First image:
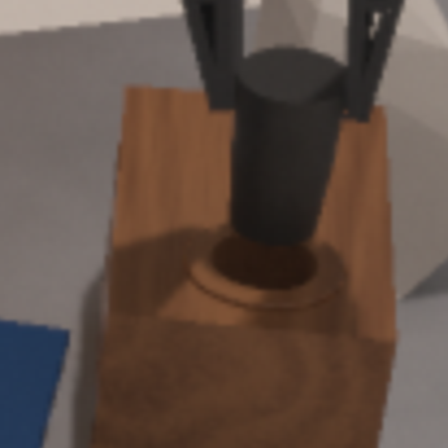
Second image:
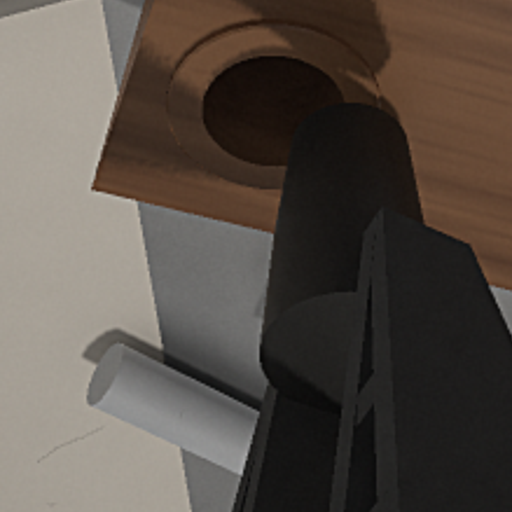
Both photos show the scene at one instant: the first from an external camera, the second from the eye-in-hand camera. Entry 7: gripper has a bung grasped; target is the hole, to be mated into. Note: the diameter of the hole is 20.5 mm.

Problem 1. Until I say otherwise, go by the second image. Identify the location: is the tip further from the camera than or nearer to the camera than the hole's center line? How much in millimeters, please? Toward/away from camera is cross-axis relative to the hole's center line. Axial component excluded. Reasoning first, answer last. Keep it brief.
The second image: tip at [349, 148], hole at [274, 112]
The first image: tip at [273, 222], hole at [264, 261]
Let g be the gap along the axis, d the offset away from the second image's camera, and s the offset to the right in the second image
s ≈ 11.0 mm
In the second image it looks 4.4 mm out along the axis: 0.66 g + 0.75 d - 0.04 s = 4.4
In the first image it looks 0.6 mm across the axis (right is positive): 0.93 d - 0.38 s = 0.6
Solving: g = 1.5 mm, d = 5.1 mm
Answer: further, 5.1 mm
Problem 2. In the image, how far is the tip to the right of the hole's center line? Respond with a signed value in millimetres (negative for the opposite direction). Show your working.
Tip at [349, 148], hole at [274, 112]
Gap along the axis ≈ 1.6 mm
Pushed straight in, it lands at [349, 141]
Its miss has a component of 76.2 px to the right
Scale that way ≈ 6.95 px/mm
Offset = 76.2 / 6.95 = 11.0 mm
Answer: +11.0
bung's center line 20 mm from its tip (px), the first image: [285, 135]
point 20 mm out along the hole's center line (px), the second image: [265, 222]
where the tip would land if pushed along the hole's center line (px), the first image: [272, 228]
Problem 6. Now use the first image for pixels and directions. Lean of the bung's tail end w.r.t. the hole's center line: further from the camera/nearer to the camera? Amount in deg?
nearer, 1 degree
